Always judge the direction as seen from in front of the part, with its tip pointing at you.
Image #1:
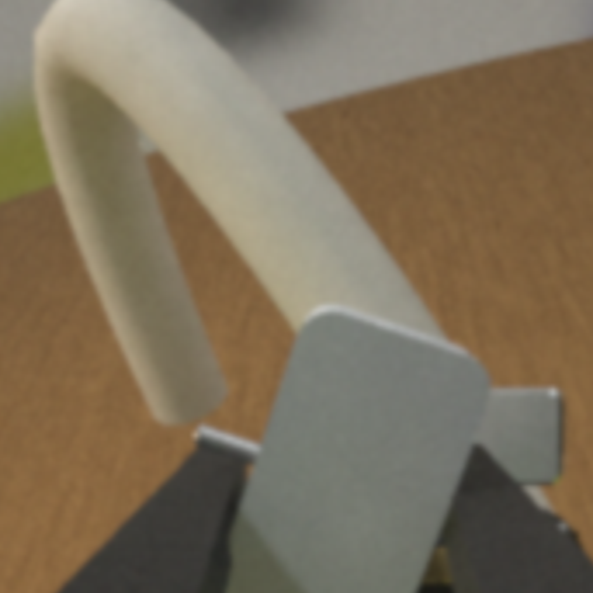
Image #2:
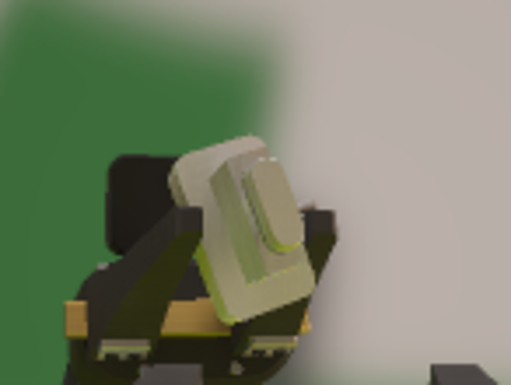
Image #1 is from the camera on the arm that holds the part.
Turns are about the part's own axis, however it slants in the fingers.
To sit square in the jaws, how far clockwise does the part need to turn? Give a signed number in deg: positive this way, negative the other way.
+18.9

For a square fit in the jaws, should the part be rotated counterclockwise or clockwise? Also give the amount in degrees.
clockwise, 18.9°
